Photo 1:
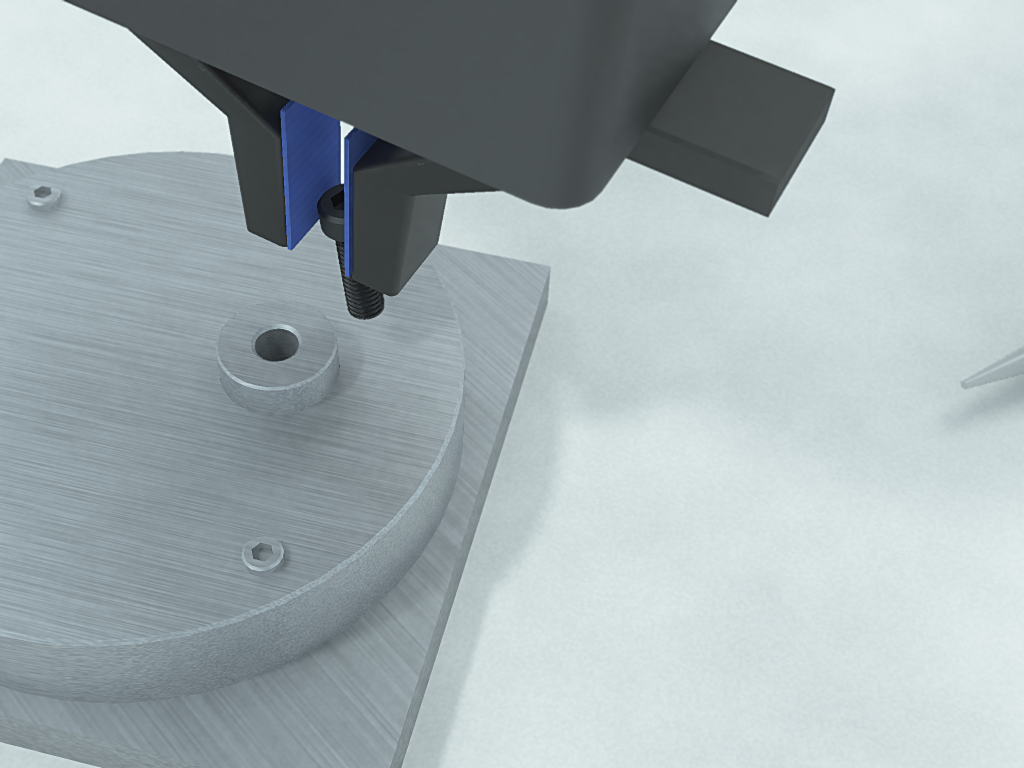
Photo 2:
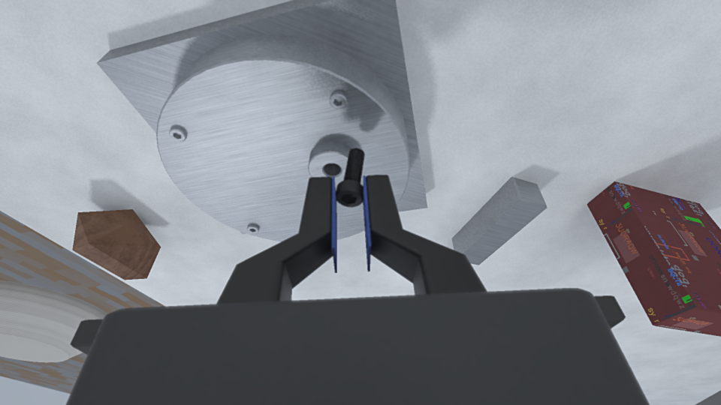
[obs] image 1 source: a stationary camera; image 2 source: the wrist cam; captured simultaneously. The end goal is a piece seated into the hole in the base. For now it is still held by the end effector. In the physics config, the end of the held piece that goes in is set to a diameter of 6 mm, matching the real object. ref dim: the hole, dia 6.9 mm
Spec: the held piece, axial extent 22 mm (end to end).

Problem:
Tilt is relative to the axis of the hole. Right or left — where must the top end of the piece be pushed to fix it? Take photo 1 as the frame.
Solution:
It must be pushed to the right.
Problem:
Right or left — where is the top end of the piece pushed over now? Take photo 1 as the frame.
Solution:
It is pushed over to the left.
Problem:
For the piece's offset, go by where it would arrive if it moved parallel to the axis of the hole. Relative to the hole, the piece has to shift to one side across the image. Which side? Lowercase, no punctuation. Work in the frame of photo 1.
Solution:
left
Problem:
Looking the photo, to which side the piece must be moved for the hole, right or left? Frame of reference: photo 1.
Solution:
Left
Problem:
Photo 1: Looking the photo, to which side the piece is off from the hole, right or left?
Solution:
Right
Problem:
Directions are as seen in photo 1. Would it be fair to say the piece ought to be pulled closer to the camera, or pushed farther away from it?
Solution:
pulled
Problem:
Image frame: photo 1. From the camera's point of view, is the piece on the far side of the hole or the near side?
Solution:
The far side
